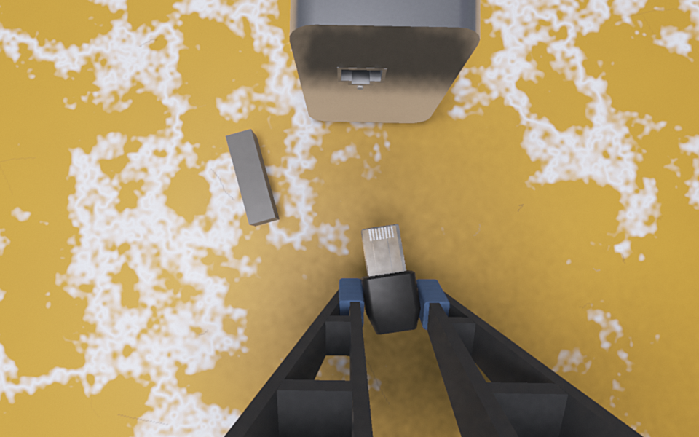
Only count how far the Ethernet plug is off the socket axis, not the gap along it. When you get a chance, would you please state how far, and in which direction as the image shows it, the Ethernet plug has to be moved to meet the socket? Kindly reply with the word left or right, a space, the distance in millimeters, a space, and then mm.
left 6.4 mm
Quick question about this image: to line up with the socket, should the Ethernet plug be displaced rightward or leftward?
It should be displaced leftward.
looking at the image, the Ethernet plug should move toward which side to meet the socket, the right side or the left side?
the left side
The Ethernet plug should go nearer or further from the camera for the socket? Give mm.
Nearer, 8.4 mm.
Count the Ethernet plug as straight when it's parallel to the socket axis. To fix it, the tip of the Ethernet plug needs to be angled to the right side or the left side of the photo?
It needs to be angled to the right side.
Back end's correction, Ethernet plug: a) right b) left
b
